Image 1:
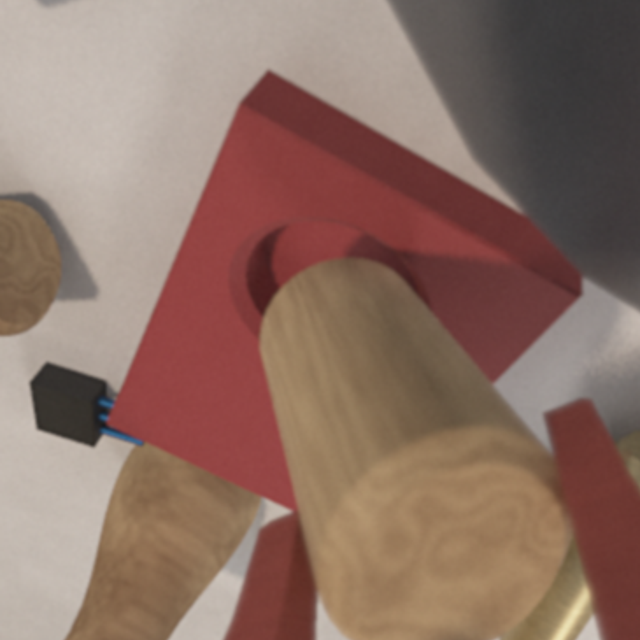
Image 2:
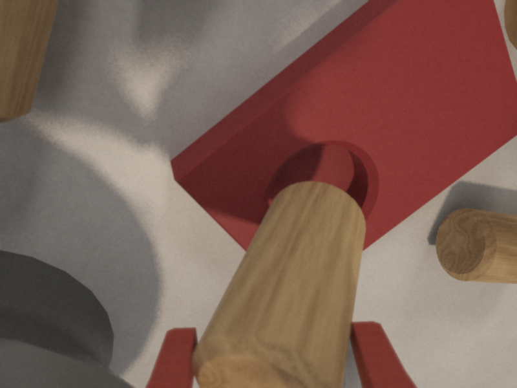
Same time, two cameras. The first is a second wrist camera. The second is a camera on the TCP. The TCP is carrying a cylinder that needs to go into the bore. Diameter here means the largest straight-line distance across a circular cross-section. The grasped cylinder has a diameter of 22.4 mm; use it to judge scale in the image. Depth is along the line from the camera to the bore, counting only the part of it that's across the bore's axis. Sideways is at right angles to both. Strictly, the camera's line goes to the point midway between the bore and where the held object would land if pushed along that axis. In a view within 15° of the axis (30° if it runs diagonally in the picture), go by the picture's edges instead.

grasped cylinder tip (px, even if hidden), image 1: [340, 329]
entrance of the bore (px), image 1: [328, 303]
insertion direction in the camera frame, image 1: [0.19, -0.58, 0.79]
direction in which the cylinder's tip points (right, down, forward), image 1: [-0.29, -0.29, 0.91]
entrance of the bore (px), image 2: [322, 199]
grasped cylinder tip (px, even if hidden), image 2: [317, 219]
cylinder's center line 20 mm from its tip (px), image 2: [298, 276]
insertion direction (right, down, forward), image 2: [-0.27, -0.45, 0.85]
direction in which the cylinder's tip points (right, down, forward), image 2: [0.30, -0.51, 0.81]
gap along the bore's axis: 7.7 mm
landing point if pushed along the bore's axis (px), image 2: [304, 203]
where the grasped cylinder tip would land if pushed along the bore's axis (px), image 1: [353, 293]
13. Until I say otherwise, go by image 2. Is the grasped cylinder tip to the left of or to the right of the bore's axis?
left
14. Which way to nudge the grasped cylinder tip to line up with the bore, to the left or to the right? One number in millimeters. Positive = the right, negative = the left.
+4.1
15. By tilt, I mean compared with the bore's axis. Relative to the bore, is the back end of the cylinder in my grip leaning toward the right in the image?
No
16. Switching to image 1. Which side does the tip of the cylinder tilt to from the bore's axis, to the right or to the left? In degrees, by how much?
19° left
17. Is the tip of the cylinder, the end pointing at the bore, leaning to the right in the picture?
No
